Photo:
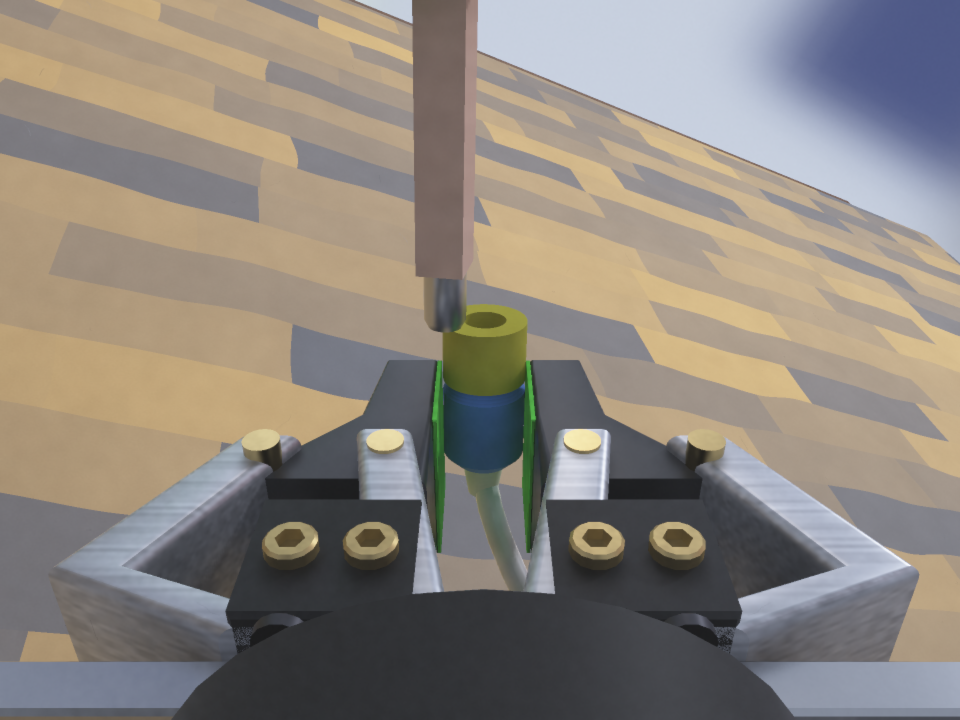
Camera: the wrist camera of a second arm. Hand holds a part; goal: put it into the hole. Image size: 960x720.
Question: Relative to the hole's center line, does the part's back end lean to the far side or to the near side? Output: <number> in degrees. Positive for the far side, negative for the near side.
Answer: 1
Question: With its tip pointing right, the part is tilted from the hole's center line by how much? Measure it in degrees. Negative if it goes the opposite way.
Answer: -1
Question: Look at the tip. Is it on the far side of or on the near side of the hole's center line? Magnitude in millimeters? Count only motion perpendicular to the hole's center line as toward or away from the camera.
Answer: 7.2 mm to the near side
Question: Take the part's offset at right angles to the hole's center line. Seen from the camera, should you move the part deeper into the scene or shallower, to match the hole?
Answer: Deeper
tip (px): (444, 326)
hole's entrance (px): (485, 319)
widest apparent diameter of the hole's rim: 43 px
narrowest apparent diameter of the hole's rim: 17 px
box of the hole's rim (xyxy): [463, 311, 506, 328]
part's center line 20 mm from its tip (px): (445, 181)
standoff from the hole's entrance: 2.1 mm
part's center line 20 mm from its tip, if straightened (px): (443, 181)
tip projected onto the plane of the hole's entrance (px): (445, 339)
